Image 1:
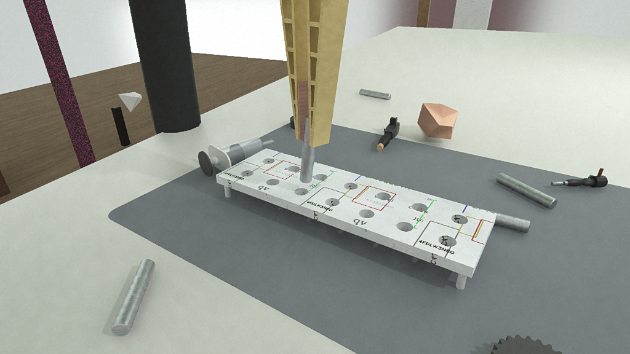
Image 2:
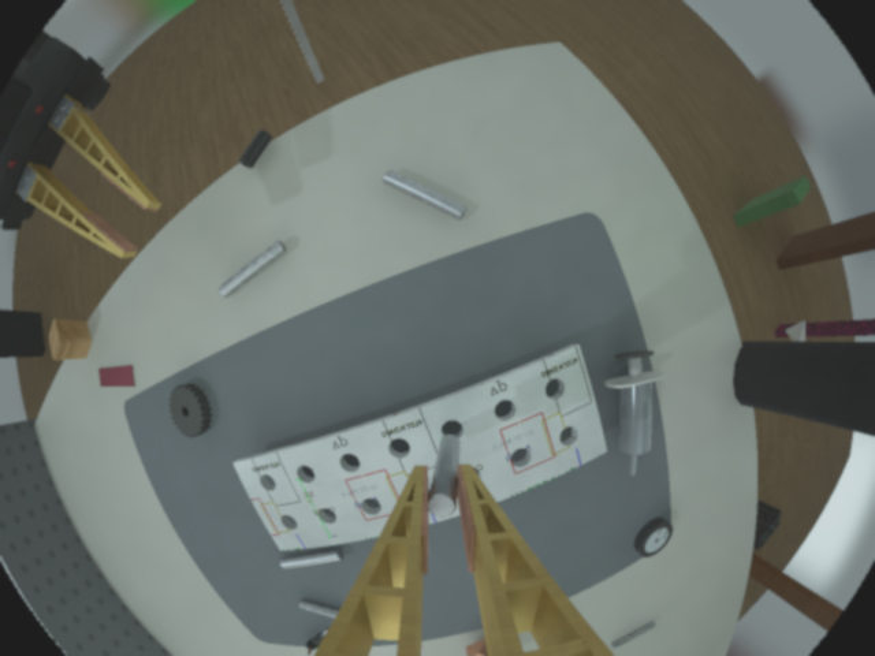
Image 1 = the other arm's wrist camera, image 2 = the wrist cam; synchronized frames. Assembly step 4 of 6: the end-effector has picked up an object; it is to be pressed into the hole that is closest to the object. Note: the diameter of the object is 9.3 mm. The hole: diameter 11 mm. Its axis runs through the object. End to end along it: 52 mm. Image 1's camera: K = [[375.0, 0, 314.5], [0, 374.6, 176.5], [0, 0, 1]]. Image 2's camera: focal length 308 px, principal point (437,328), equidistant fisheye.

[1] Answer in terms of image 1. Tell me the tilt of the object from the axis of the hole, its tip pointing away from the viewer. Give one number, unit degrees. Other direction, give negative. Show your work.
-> Tip at (305,180)
20 mm back along its center line: (308,157)
If it were straight, that would be at (304,156)
The difference has a component of 0.6 px toward the viewer
At about 0.59 px/mm, that's 0.6 / 0.59 = 1.0 mm
Its tail end leans asin(1.0 / 20) = 3° that way, so its tip points away from the viewer
=> +3
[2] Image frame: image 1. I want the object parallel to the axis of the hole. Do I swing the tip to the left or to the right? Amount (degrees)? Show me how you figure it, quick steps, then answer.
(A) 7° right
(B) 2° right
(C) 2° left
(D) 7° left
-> Tip at (305,180)
20 mm back along its center line: (308,157)
If it were straight, that would be at (304,156)
The difference has a component of 3.1 px to the right
At about 1.37 px/mm, that's 3.1 / 1.37 = 2.3 mm
Its tail end leans asin(2.3 / 20) = 7° that way, so its tip points to the left
=> A
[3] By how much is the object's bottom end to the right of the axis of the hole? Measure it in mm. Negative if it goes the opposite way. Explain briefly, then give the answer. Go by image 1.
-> Tip at (305,180), hole at (301,191)
Gap along the axis ≈ 9.3 mm
Pushed straight in, it lands at (305,191)
Its miss has a component of 4.7 px to the right
Scale that way ≈ 1.3 px/mm
Offset = 4.7 / 1.3 = 3.6 mm
=> +3.6
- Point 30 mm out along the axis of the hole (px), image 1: (300,156)
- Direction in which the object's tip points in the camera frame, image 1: [-0.10, 0.85, 0.51]
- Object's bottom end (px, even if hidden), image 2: (450,443)
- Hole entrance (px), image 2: (452,430)
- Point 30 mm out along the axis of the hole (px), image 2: (456,452)
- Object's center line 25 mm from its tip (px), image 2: (446,468)
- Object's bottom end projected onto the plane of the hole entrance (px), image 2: (449,436)
